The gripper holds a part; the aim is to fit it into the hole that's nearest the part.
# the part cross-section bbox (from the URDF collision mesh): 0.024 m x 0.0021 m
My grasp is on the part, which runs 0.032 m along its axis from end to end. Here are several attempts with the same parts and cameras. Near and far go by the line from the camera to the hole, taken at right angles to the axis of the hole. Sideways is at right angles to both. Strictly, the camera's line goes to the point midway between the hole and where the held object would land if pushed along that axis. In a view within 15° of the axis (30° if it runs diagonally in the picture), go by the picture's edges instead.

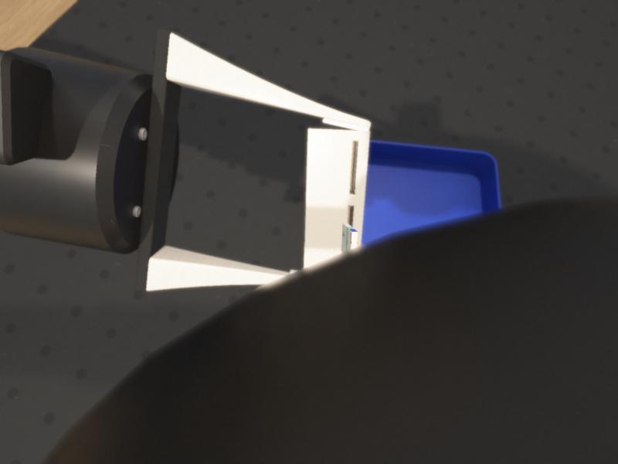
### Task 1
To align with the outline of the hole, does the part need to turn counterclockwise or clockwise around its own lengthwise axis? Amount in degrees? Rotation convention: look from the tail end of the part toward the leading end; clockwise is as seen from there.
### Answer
0 degrees

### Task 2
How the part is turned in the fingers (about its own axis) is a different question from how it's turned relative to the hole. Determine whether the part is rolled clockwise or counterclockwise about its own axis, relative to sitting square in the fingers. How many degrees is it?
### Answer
0 degrees

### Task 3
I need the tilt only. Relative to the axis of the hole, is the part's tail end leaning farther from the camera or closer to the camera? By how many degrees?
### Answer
Closer, 8 degrees
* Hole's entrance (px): (349, 231)
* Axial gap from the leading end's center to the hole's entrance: 13.0 mm

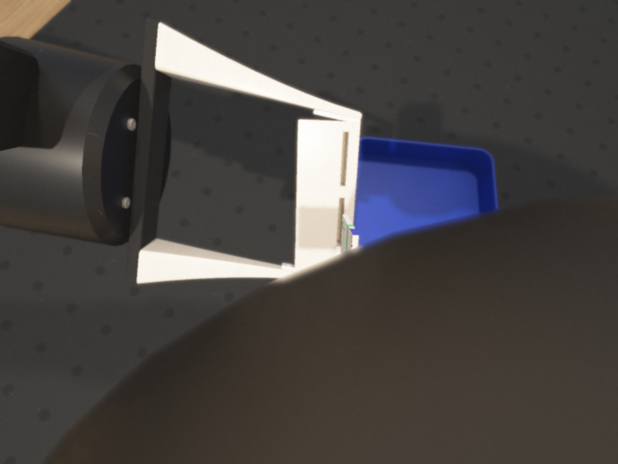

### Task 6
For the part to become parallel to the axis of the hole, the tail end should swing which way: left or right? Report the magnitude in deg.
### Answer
0 degrees

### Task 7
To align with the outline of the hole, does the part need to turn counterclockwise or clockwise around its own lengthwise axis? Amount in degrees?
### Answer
0 degrees

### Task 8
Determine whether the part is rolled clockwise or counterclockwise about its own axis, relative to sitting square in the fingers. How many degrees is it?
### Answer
0 degrees

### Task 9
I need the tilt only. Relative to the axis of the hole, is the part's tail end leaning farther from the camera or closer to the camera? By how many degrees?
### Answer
0 degrees
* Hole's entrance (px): (340, 223)
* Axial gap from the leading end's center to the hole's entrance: 13.2 mm

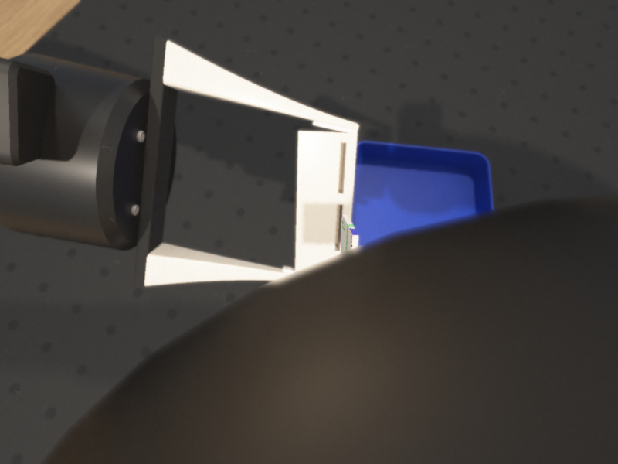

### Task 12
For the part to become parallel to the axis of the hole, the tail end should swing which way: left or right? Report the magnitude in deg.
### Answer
0 degrees

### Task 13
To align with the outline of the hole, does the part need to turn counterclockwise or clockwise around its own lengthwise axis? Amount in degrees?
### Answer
0 degrees

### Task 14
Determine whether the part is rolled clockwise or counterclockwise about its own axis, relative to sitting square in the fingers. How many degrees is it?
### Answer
0 degrees

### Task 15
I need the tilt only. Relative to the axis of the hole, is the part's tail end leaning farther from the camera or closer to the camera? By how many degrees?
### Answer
0 degrees
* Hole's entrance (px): (338, 228)
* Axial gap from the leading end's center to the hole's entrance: 20.3 mm

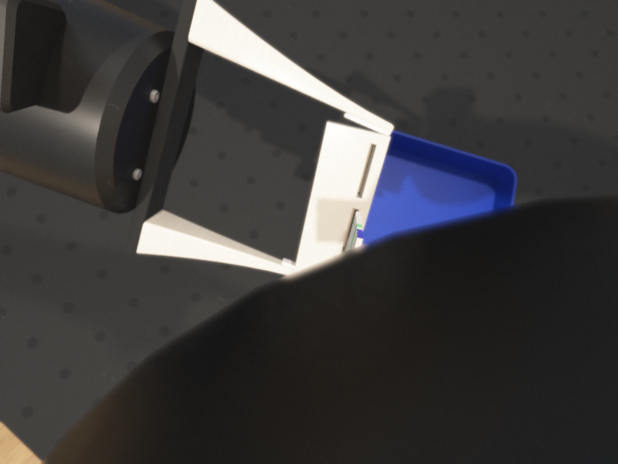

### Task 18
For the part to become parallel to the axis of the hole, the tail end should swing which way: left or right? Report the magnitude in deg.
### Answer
Right, 3 degrees

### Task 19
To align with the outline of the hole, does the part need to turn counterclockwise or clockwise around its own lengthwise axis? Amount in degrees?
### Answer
Clockwise, 1 degree

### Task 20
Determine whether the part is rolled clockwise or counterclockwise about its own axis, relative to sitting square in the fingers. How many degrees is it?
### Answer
Clockwise, 10 degrees

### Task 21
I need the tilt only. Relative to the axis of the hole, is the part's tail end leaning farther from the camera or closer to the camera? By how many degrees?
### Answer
Closer, 1 degree
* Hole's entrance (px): (349, 233)
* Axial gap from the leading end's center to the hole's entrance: 8.6 mm

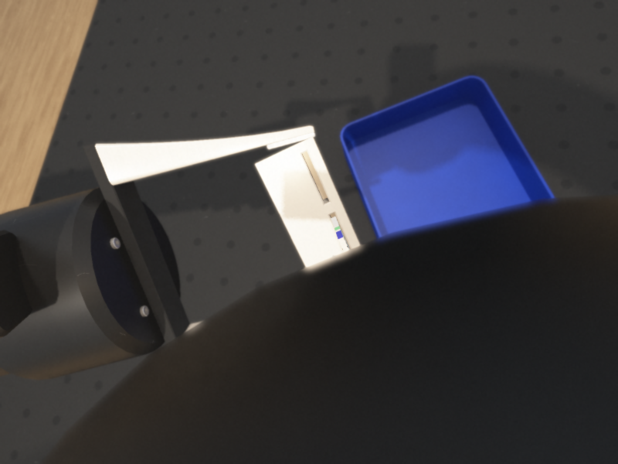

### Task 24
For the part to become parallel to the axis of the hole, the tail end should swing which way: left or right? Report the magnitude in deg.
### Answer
0 degrees

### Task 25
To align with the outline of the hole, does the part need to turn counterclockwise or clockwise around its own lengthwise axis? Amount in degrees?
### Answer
0 degrees

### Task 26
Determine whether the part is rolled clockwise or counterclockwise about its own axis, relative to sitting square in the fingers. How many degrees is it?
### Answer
Counterclockwise, 27 degrees

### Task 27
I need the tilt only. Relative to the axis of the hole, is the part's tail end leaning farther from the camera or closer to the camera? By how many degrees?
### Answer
0 degrees
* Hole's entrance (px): (342, 237)
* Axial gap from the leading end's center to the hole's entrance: 4.9 mm

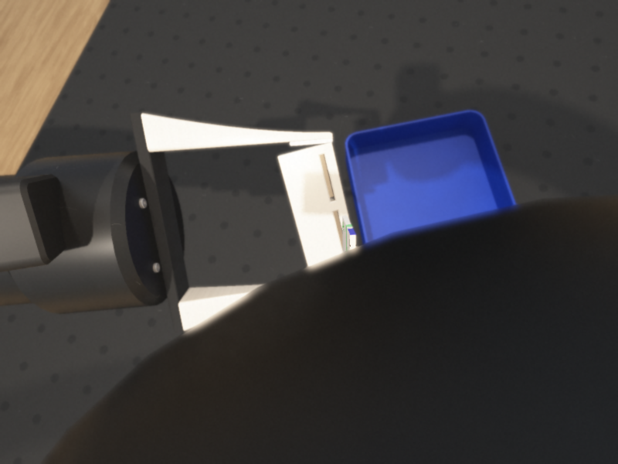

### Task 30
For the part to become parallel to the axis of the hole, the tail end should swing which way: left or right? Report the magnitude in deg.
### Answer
Right, 1 degree

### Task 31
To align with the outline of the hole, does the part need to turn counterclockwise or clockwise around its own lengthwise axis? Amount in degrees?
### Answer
Counterclockwise, 12 degrees

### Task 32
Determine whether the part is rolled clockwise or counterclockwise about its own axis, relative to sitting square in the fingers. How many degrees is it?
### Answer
Counterclockwise, 4 degrees

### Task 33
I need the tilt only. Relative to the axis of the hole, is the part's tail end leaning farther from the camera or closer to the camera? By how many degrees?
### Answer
Closer, 1 degree
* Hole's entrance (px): (340, 233)
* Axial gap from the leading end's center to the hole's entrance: 28.3 mm

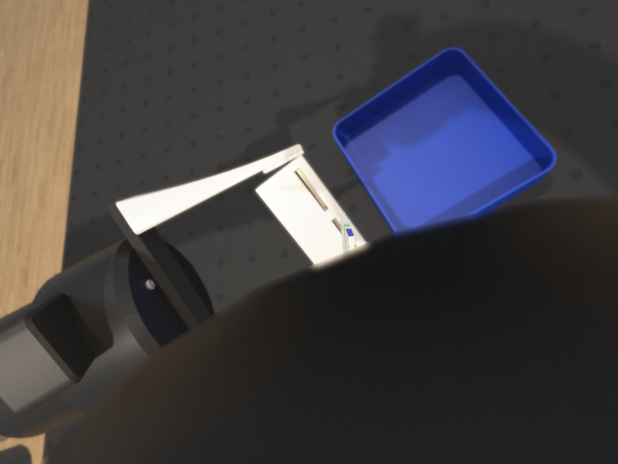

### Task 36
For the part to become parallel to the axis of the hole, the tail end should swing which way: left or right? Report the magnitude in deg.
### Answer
Right, 1 degree

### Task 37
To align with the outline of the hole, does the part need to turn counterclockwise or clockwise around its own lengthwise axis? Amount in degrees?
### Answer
Counterclockwise, 31 degrees

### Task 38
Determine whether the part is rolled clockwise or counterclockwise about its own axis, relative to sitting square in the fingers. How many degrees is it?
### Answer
Counterclockwise, 8 degrees

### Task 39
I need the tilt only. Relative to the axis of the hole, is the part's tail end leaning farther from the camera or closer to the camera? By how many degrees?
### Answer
Farther, 1 degree
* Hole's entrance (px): (347, 238)
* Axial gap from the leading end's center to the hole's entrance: 18.0 mm

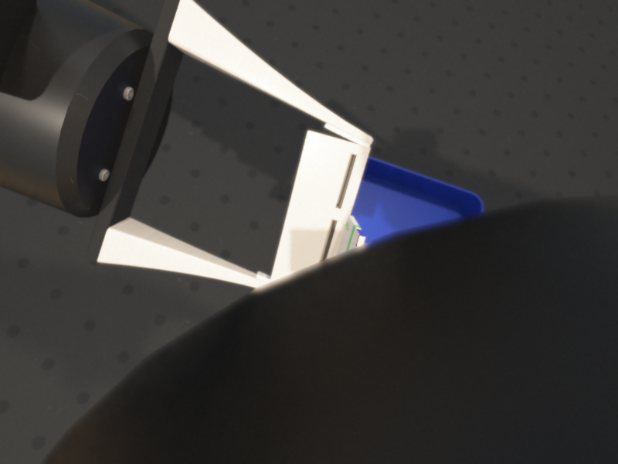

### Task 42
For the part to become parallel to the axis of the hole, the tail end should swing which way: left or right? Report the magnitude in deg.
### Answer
0 degrees

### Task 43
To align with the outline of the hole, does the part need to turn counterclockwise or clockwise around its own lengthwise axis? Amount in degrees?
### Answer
0 degrees

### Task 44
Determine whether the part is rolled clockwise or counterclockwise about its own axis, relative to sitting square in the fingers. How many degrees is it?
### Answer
Clockwise, 13 degrees

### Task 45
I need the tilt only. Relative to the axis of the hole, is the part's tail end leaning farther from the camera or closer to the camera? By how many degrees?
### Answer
0 degrees
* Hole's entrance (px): (327, 245)
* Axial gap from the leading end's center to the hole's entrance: 3.1 mm
